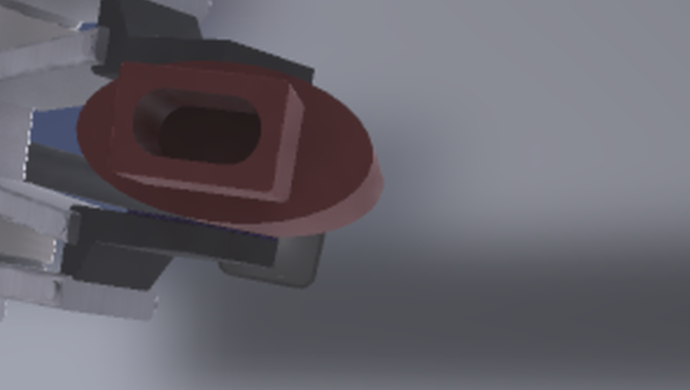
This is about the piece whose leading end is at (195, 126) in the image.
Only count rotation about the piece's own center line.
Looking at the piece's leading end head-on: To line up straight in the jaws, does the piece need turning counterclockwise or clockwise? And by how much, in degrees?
Clockwise, 3°
